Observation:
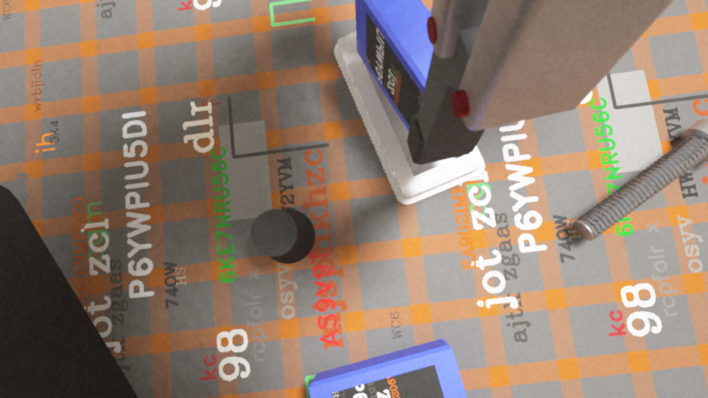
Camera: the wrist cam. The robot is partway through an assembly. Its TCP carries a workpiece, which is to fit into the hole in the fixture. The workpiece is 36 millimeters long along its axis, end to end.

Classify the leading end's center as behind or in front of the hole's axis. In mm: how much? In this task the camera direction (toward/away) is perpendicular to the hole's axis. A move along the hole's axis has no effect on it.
2.9 mm in front
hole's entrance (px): (408, 100)
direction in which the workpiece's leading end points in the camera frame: [0.03, 0.30, 0.95]
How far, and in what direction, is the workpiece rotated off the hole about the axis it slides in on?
7 degrees counterclockwise
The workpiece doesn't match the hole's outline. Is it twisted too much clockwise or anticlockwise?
anticlockwise
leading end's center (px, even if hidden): (408, 97)
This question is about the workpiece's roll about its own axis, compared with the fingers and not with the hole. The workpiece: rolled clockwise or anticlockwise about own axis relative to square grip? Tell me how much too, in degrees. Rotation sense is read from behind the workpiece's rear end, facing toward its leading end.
16° anticlockwise
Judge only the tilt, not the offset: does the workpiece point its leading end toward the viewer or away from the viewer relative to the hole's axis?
toward
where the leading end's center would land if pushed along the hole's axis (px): (406, 107)
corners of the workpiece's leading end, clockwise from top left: (361, 55), (389, 41), (459, 143), (429, 159)
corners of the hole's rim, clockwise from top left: (356, 47), (403, 28), (462, 156), (413, 176)
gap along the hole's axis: 10.4 mm
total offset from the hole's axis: 2.9 mm
